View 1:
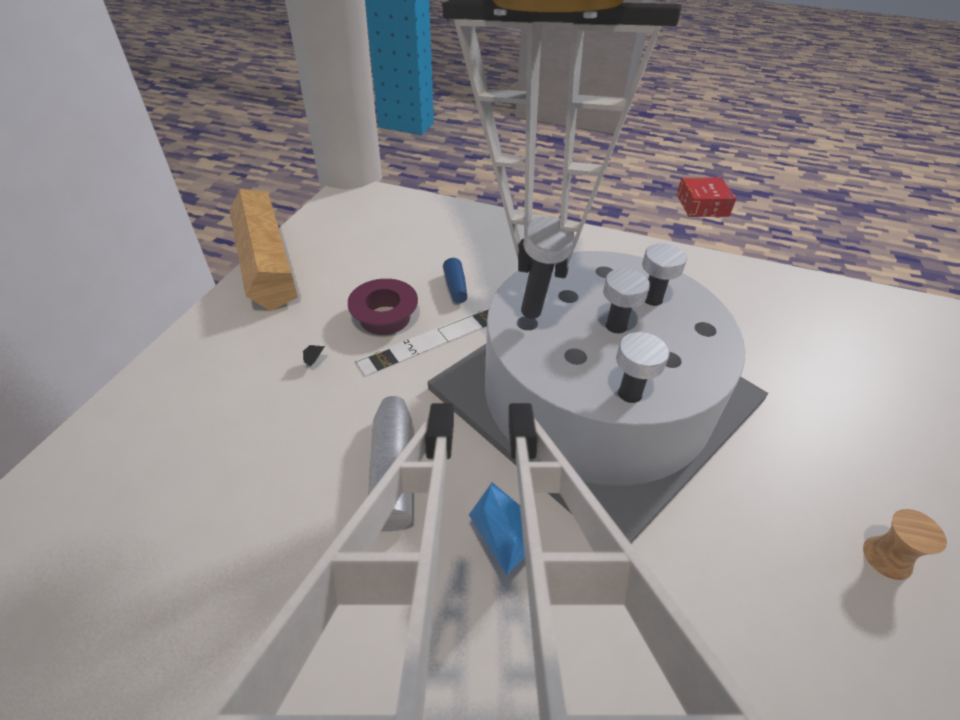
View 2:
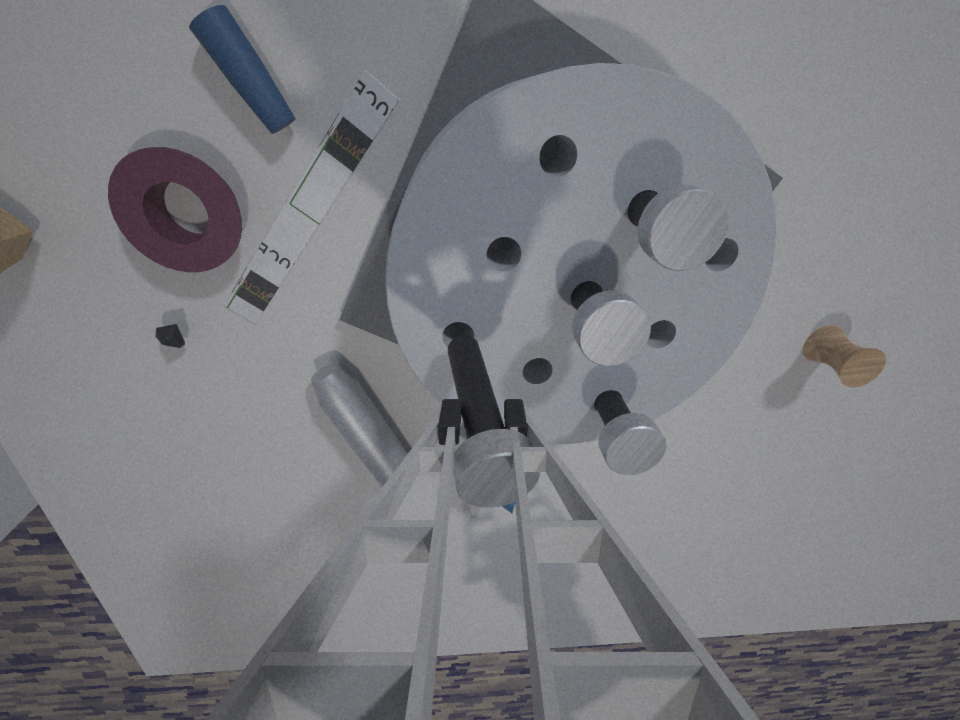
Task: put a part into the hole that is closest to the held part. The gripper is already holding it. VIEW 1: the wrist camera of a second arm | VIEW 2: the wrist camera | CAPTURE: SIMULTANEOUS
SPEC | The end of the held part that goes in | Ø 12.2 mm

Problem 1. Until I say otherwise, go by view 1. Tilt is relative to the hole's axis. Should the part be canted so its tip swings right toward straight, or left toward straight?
Right

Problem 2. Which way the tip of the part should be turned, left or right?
It should be turned to the right.

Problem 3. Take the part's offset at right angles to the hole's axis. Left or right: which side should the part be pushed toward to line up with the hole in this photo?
left

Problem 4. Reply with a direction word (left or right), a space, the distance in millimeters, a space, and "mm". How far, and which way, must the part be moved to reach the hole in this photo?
left 1.5 mm

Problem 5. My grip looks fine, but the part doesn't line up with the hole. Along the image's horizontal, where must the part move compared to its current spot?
To the left of it.

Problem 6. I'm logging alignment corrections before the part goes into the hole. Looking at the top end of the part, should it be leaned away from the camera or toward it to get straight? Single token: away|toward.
away

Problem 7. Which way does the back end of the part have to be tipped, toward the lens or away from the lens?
Away from the lens
